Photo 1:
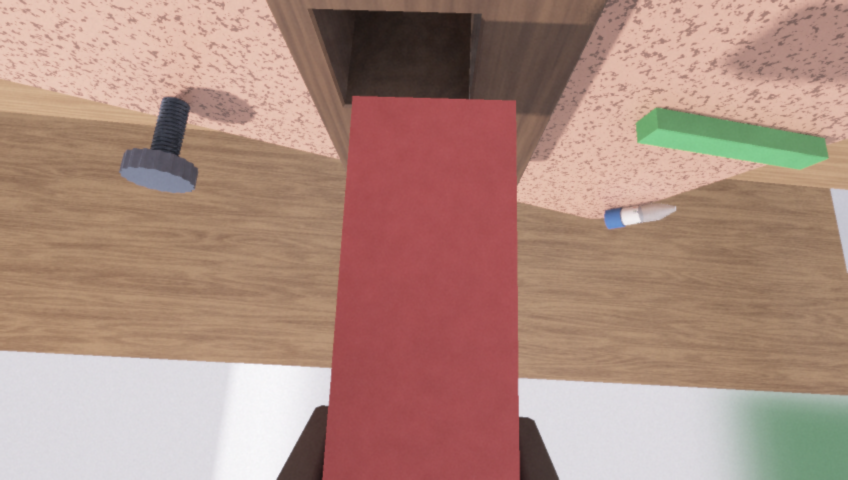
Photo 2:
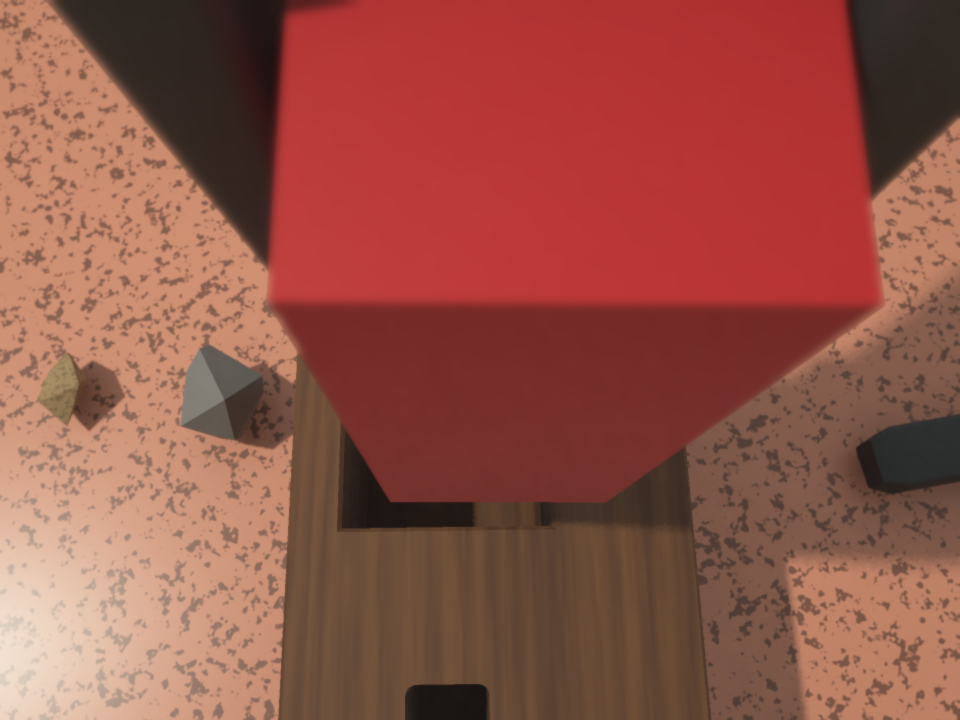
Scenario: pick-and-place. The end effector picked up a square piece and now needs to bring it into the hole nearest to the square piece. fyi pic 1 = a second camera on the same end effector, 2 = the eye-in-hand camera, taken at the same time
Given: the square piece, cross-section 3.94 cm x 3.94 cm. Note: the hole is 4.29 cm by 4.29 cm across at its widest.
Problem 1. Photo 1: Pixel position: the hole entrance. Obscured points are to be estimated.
[402, 68]

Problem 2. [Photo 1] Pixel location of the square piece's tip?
[433, 134]

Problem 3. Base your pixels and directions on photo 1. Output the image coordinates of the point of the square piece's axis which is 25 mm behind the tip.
[430, 219]

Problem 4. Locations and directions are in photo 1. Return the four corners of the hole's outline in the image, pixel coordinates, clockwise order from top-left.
[311, 11], [482, 16], [468, 111], [344, 106]

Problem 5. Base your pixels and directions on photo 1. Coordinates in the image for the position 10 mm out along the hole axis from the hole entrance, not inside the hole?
[399, 98]

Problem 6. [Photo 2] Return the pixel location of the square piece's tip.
[497, 397]

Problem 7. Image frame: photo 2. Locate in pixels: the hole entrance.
[446, 424]

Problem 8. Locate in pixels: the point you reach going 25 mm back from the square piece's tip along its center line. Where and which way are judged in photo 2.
[504, 361]

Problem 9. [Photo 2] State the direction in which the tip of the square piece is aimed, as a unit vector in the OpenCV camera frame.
[-0.02, 0.27, 0.96]

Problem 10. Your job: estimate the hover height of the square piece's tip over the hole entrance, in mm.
21

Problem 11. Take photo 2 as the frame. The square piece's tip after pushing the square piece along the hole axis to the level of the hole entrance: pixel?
[494, 425]

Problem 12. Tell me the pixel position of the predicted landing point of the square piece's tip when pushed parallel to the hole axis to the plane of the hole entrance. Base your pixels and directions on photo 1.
[436, 70]

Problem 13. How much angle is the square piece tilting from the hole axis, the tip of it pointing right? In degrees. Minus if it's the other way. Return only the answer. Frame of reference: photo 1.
-1

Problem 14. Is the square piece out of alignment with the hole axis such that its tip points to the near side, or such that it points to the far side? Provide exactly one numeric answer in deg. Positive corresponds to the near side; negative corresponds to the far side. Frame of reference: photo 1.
3

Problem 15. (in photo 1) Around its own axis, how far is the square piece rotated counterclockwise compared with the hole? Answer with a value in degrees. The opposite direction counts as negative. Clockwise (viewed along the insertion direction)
-1

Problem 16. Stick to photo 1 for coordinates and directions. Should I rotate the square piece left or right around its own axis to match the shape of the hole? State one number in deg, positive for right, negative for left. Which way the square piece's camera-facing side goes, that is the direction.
-1

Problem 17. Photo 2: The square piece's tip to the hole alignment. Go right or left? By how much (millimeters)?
10 mm left

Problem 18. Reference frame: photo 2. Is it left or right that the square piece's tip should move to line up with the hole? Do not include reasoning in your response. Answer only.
Left
